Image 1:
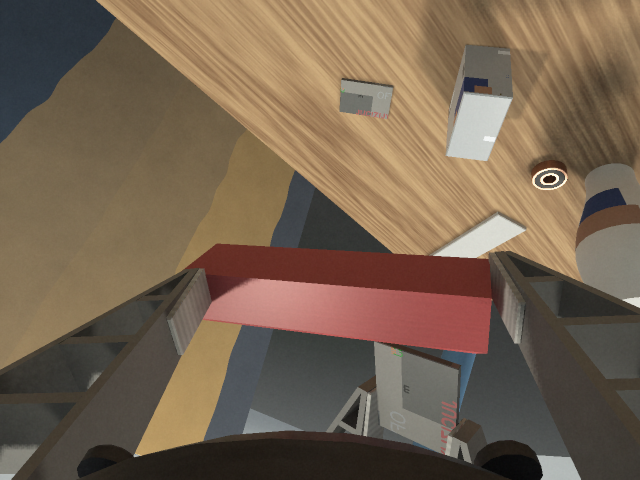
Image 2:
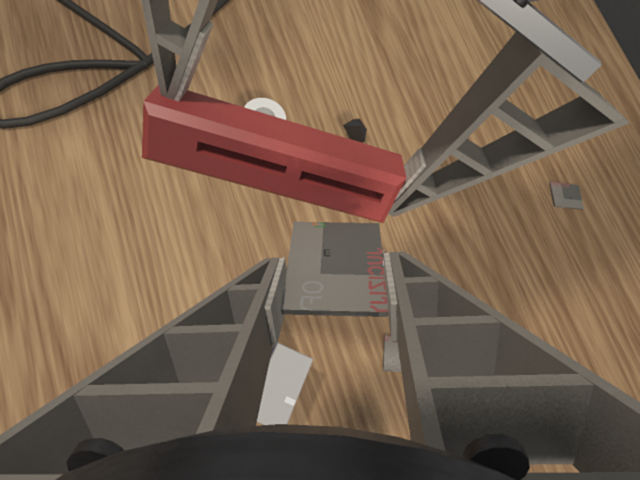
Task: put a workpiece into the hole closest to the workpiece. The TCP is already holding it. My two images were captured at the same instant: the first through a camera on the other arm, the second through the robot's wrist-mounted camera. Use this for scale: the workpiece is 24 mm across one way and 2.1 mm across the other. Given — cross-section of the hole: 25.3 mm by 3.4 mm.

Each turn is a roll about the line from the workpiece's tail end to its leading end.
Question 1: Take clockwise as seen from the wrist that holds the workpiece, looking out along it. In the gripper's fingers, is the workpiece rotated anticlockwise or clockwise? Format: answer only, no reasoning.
clockwise
